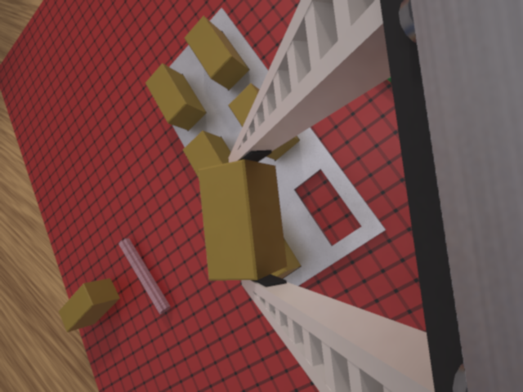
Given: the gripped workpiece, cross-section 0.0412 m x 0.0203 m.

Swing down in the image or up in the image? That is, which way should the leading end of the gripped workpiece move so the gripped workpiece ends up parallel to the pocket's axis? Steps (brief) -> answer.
Leading end at (260, 217)
20 mm back along its center line: (234, 220)
If it were straight, that would be at (235, 217)
The difference has a component of 2.8 px down in the image
At about 2.72 px/mm, that's 2.8 / 2.72 = 1.0 mm
Its back end leans asin(1.0 / 20) = 3° that way, so its leading end points up in the image
Answer: down
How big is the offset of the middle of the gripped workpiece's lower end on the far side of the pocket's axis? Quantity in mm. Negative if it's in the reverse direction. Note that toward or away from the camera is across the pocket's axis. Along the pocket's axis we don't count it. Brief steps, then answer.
Leading end at (260, 217), pocket at (326, 207)
Gap along the axis ≈ 71.4 mm
Pushed straight in, it lands at (314, 217)
Its miss has a component of 11.1 px away from the camera
Scale that way ≈ 1.59 px/mm
Offset = 11.1 / 1.59 = 7.0 mm
Answer: 7.0
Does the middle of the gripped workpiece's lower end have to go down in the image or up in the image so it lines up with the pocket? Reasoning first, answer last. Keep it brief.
Leading end at (260, 217), pocket at (326, 207)
Gap along the axis ≈ 71.4 mm
Pushed straight in, it lands at (314, 217)
Its miss has a component of 11.2 px down in the image
Scale that way ≈ 1.64 px/mm
Offset = 11.2 / 1.64 = 6.8 mm
Answer: up
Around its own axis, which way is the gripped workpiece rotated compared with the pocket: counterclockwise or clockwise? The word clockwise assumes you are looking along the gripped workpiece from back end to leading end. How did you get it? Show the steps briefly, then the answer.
Across its leading end, its midline runs from (255, 171) to (265, 265)
Matched to the pocket, that would run from (236, 180) to (285, 258)
So it's rolled about 29° clockwise
Answer: clockwise
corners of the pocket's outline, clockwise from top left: (293, 189), (320, 168), (361, 226), (331, 246)
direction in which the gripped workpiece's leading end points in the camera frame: [0.47, 0.01, 0.88]
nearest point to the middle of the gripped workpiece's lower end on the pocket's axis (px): (275, 202)
